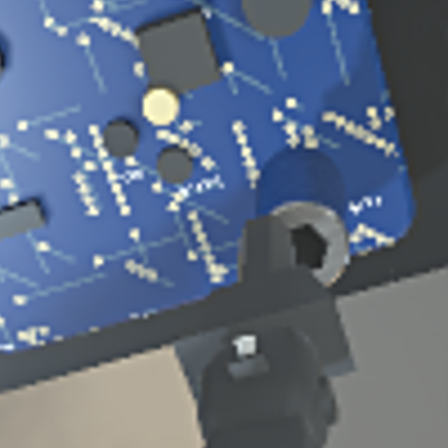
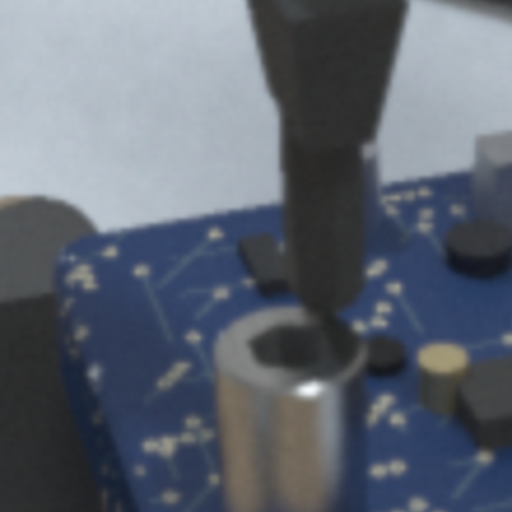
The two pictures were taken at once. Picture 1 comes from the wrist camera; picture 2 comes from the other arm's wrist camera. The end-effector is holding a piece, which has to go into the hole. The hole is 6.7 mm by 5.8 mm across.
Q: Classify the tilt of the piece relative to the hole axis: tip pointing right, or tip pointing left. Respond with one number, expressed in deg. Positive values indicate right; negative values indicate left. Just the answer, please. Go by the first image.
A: -0.1
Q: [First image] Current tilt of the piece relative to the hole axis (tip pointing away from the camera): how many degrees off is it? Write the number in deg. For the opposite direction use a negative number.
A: -0.2
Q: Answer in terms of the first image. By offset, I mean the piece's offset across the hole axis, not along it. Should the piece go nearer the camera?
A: No
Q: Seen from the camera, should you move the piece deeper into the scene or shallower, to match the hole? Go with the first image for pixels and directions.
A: Deeper
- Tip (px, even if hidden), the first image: [265, 232]
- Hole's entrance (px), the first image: [302, 249]
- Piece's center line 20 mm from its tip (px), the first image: [264, 316]
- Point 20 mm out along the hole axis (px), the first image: [305, 333]
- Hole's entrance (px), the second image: [289, 346]
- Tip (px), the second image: [325, 300]
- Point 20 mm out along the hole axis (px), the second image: [281, 110]
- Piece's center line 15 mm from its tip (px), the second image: [320, 127]
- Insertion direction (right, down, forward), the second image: [0.03, 0.91, 0.41]
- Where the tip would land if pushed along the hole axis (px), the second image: [326, 313]
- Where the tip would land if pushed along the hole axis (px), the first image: [265, 227]
